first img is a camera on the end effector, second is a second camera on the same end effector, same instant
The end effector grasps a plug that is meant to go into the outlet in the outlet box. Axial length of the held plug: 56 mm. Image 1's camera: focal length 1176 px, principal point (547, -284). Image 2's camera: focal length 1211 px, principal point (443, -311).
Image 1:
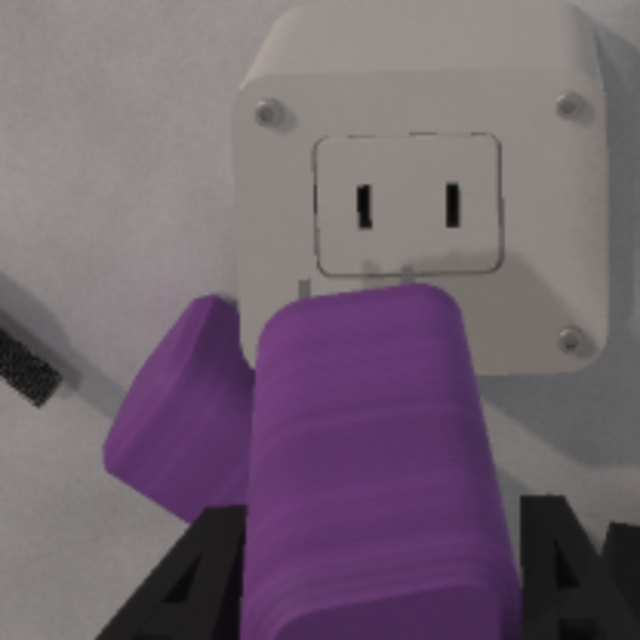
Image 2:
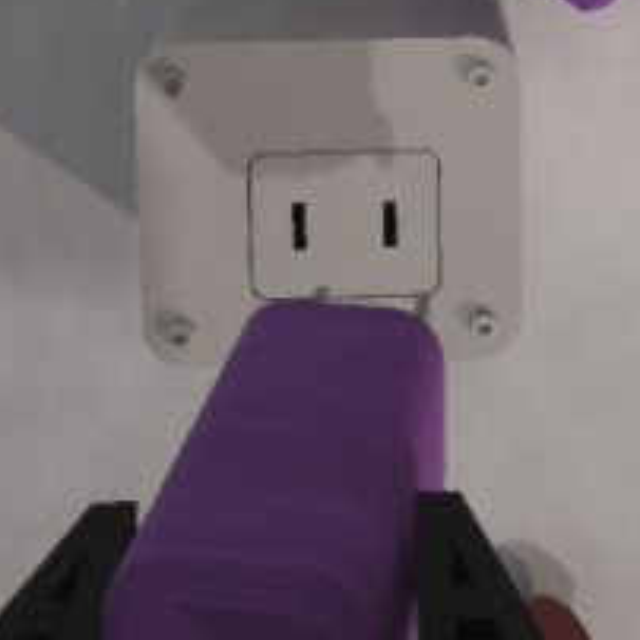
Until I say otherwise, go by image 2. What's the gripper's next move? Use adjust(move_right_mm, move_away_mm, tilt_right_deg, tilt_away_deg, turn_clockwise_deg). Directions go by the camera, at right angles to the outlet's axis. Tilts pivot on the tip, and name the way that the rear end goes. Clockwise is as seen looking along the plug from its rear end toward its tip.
adjust(-4.7, 0.2, 10, -1, 0)
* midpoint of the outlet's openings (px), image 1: (408, 206)
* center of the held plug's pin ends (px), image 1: (356, 294)
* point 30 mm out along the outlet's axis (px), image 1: (386, 340)
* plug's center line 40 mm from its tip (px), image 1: (375, 550)
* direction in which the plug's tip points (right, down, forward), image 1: [-0.20, -0.12, 0.97]
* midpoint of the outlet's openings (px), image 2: (344, 225)
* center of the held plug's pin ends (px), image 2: (374, 313)
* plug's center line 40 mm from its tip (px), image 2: (286, 569)
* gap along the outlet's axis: 21.1 mm
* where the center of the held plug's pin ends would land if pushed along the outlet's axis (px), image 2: (378, 225)
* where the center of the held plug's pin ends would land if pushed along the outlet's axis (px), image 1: (375, 205)
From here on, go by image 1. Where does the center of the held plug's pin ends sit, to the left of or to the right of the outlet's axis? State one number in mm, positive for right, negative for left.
-4.7
